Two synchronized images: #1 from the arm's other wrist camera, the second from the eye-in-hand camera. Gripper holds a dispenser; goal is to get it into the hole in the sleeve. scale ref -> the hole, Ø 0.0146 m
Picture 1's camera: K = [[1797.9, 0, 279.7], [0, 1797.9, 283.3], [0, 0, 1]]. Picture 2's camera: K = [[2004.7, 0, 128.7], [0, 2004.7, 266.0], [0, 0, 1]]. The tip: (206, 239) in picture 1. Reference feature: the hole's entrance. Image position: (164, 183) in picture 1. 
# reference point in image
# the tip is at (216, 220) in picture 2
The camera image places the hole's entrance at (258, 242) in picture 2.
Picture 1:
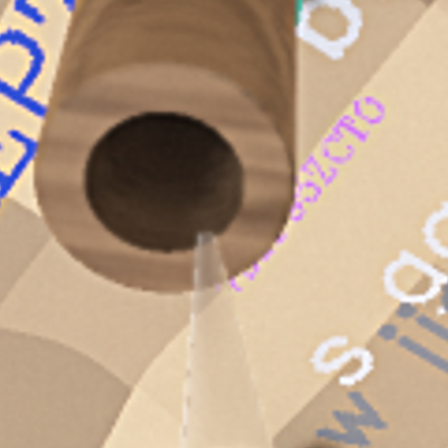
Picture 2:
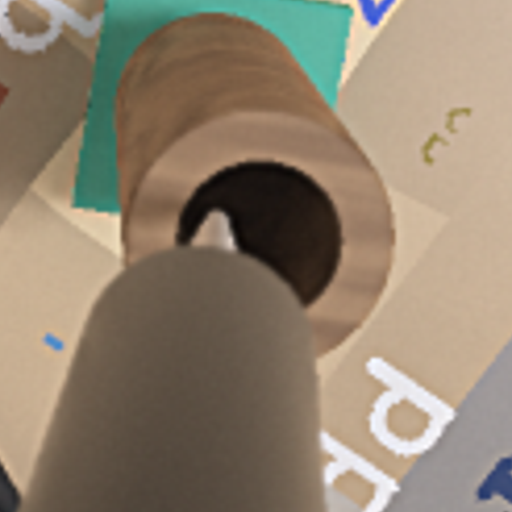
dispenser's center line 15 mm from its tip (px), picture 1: (215, 332)
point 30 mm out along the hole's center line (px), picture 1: (139, 374)
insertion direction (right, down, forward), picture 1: [0.01, -0.53, 0.85]
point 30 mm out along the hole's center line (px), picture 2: (291, 334)
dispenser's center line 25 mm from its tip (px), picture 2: (206, 295)
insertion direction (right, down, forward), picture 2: [-0.02, -0.23, 0.97]
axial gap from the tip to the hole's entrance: 4.8 mm
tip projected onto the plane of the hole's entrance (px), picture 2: (213, 209)
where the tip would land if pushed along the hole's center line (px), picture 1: (209, 212)

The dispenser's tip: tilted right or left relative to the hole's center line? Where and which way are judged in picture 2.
right

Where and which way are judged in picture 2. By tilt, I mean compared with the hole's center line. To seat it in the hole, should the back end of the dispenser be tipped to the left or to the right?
right

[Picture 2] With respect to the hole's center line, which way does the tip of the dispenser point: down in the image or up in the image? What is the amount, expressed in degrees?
0 degrees

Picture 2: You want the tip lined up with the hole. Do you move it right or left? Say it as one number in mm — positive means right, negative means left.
3.9

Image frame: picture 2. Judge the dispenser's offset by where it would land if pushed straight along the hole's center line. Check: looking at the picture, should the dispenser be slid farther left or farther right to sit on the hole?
Farther right

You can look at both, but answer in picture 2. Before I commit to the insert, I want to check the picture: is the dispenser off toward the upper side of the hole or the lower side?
It's off toward the upper side in the picture.

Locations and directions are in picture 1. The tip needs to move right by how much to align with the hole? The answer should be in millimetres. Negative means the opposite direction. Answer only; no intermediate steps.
-4.3

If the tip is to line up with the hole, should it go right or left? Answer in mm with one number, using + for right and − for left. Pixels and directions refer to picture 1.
-4.3

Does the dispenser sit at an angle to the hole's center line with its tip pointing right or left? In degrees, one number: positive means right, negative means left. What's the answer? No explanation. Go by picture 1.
-5

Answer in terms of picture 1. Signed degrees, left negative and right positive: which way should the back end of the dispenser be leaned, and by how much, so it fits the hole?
-5°
